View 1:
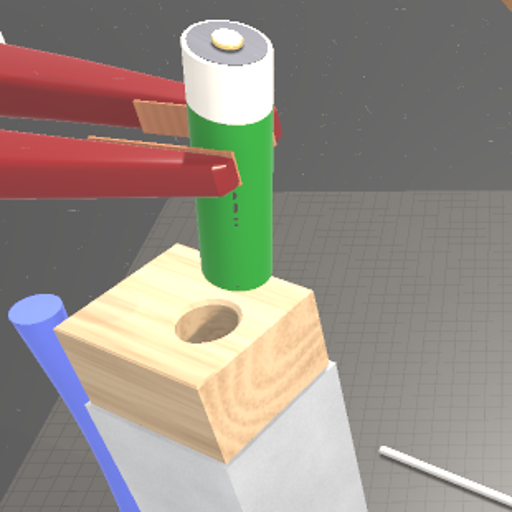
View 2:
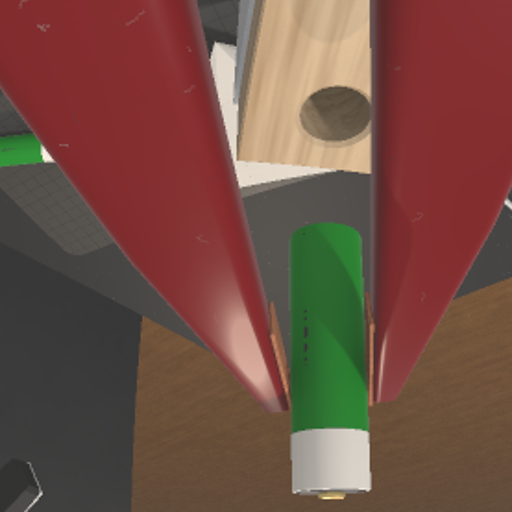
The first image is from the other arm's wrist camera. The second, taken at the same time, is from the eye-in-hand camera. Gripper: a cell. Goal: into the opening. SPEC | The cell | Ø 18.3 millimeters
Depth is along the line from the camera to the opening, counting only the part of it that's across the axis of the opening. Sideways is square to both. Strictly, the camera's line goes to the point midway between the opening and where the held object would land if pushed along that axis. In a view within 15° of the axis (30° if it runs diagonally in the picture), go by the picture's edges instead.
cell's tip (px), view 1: [237, 268]
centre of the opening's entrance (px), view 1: [205, 320]
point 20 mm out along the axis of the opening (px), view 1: [186, 265]
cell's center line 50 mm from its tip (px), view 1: [230, 105]
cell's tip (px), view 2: [325, 238]
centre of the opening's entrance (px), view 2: [336, 117]
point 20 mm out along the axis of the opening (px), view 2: [343, 164]
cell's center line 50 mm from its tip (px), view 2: [329, 428]
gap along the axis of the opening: 25.9 mm
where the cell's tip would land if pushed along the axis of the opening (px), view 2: [318, 174]
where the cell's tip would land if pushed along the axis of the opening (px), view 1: [259, 341]

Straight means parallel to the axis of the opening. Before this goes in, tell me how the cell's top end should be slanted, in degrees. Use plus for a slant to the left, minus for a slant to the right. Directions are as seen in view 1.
+9°

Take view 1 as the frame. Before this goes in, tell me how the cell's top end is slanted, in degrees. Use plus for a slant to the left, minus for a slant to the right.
-9°

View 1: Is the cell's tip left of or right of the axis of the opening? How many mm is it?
right, 12.5 mm

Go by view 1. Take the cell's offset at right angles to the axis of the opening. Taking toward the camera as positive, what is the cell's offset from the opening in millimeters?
16.6 mm

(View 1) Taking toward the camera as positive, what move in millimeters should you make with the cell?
-16.6 mm

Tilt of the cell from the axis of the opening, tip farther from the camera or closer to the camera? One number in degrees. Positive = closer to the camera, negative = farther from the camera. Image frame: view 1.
-12

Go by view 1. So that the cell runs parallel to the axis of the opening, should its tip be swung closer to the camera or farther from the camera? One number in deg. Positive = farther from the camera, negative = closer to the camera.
-12

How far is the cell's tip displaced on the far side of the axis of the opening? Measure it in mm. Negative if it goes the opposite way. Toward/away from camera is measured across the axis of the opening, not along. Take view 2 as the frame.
+19.6

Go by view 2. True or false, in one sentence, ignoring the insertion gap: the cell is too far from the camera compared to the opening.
True, it is too far from the camera.
